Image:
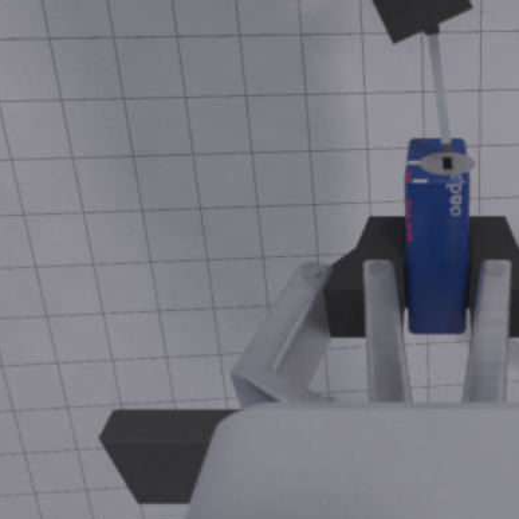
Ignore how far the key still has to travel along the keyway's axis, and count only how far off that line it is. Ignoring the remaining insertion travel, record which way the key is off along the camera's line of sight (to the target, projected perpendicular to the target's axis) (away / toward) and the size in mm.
Away, 1.4 mm

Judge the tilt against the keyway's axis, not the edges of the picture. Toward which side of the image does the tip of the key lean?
Right

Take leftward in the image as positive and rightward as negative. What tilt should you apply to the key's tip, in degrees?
7.3°

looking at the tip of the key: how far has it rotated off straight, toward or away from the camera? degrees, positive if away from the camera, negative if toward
-6.9°

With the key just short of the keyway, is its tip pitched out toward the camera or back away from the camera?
Out toward the camera
